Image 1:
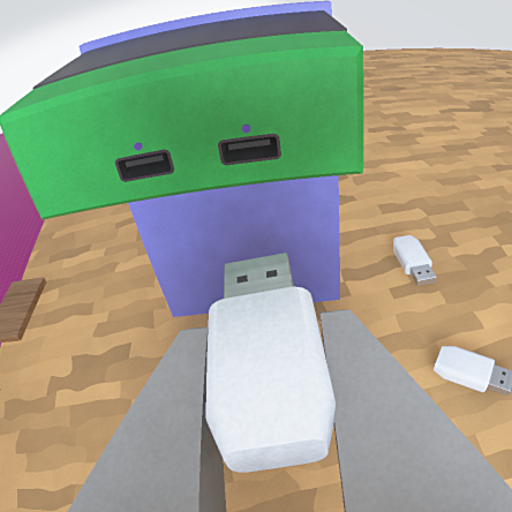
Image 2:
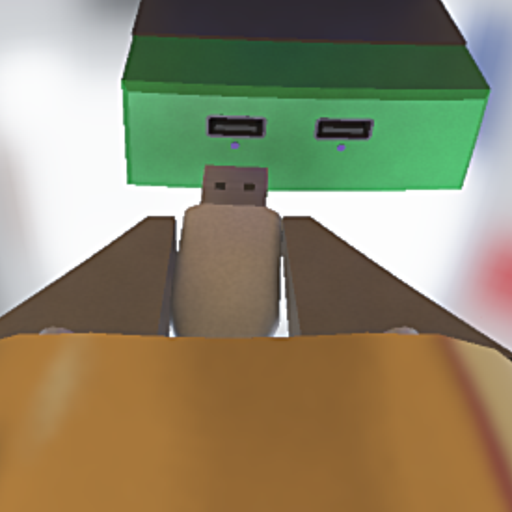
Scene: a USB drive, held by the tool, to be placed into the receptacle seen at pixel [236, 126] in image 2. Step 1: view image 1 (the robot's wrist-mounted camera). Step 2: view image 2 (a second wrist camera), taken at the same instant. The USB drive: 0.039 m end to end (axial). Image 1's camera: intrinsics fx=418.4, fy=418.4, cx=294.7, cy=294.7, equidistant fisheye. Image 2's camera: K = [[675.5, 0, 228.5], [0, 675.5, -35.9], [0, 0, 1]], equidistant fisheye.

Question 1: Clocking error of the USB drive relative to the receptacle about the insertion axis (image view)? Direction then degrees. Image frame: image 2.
CCW 2.4 deg

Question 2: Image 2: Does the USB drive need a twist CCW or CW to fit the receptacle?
It needs a 2.4° twist CW.

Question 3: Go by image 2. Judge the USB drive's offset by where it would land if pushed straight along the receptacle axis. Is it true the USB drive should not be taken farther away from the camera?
No

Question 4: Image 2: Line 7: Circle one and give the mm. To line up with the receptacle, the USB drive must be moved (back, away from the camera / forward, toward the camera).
Back, away from the camera, 10.7 mm

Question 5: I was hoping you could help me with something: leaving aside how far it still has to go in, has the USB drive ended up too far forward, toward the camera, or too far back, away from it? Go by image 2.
forward

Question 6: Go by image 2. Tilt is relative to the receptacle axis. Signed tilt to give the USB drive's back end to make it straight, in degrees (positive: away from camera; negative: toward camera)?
-3.4°

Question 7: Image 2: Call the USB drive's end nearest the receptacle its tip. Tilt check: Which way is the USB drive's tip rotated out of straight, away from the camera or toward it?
The tip is rotated 3.4° toward the camera.

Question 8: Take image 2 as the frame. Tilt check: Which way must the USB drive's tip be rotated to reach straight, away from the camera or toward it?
The tip must be rotated 3.4° away from the camera.

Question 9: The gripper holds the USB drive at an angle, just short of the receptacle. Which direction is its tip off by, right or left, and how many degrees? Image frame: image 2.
Right, 3.5 degrees

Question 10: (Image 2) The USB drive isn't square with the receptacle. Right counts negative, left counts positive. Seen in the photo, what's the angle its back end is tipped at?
3.5°

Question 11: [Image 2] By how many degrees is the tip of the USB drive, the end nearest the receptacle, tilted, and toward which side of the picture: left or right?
3.5° to the right
